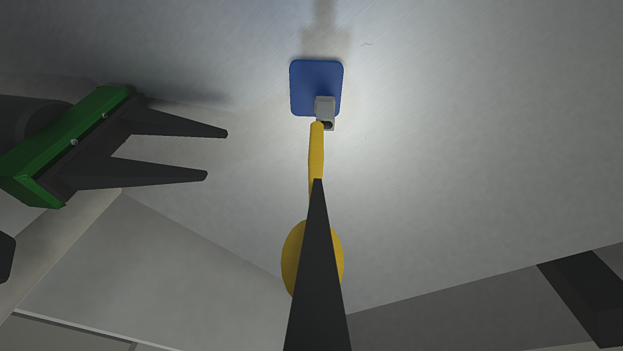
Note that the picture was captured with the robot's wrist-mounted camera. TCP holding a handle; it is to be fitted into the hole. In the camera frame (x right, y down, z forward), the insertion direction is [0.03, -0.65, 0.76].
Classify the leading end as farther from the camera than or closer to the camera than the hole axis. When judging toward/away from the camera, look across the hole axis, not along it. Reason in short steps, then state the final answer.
Leading end at (317, 123), hole at (325, 125)
Gap along the axis ≈ 0.2 mm
Pushed straight in, it lands at (317, 123)
Its miss has a component of 2.2 px closer to the camera
Scale that way ≈ 1.11 px/mm
Offset = 2.2 / 1.11 = 2.0 mm
Final answer: closer

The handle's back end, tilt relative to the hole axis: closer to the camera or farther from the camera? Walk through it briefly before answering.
Leading end at (317, 123)
50 mm back along its center line: (315, 161)
If it were straight, that would be at (315, 158)
The difference has a component of 2.7 px farther from the camera
At about 1.24 px/mm, that's 2.7 / 1.24 = 2.2 mm
Its back end leans asin(2.2 / 50) = 3° that way, so its leading end points closer to the camera
Final answer: farther
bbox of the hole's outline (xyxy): [317, 120, 332, 129]
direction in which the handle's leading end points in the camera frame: [0.03, -0.68, 0.73]
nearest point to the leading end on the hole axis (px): (325, 125)
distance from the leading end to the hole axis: 6.9 mm
